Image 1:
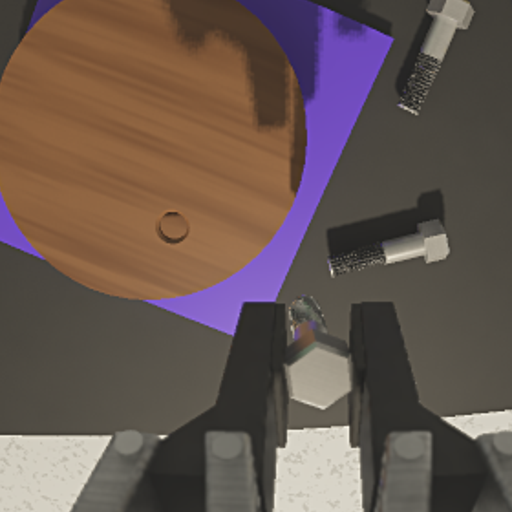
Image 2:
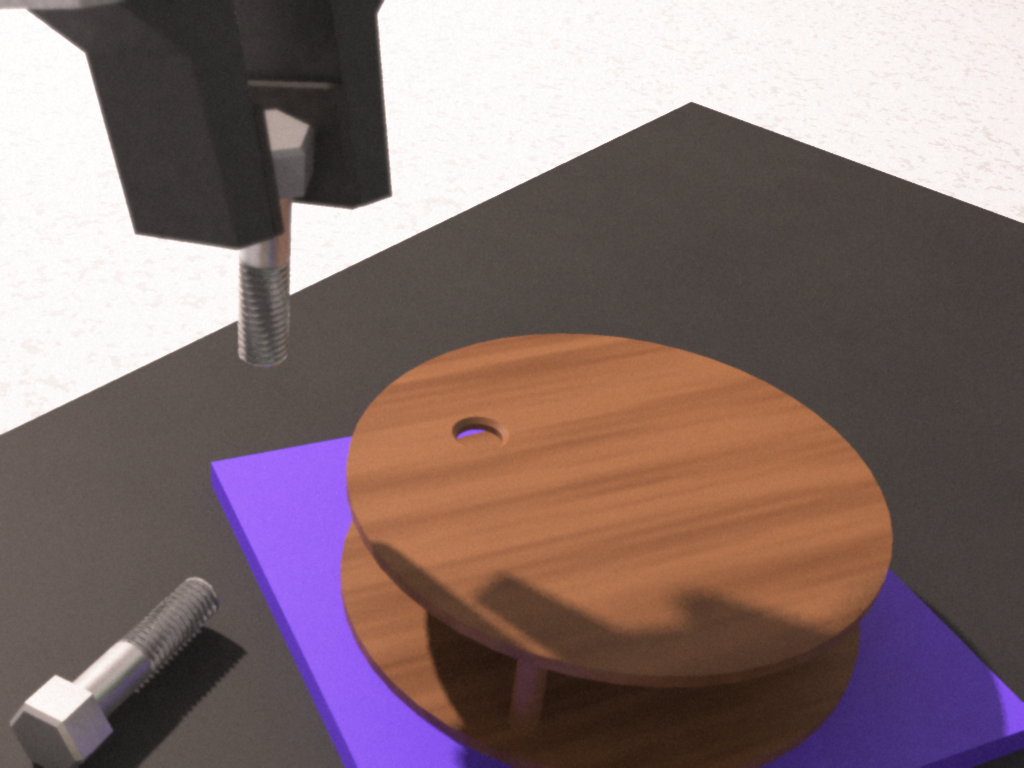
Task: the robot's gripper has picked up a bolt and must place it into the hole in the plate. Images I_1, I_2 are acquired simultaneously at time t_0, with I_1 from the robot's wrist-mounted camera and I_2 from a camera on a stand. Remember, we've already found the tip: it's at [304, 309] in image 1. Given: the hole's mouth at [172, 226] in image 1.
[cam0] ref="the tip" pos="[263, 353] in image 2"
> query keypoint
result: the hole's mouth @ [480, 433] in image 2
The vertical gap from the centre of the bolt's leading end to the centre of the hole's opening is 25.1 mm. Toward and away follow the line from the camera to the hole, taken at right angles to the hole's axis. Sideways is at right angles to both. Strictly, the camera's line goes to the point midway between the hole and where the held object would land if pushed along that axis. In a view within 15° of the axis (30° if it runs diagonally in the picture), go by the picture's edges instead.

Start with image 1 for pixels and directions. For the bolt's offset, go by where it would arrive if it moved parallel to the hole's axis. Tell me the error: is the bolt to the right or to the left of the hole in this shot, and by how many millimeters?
To the right, 41.2 millimeters
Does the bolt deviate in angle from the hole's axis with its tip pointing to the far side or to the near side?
Far side
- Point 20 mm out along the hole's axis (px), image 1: [155, 246]
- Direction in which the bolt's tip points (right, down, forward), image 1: [-0.09, -0.29, 0.95]
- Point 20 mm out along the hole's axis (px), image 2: [491, 339]
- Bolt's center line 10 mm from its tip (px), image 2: [263, 302]
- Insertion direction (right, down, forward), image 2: [-0.11, 0.83, 0.55]
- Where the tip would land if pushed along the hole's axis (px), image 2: [261, 478]
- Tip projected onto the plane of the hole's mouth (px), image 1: [304, 276]
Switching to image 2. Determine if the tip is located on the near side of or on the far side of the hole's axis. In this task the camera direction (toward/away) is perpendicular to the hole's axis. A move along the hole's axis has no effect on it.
Near side
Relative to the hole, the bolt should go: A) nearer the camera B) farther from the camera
B
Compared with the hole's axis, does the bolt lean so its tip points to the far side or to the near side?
Far side
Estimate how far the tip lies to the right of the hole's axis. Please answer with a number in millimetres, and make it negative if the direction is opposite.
-37.4
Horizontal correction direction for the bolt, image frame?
right
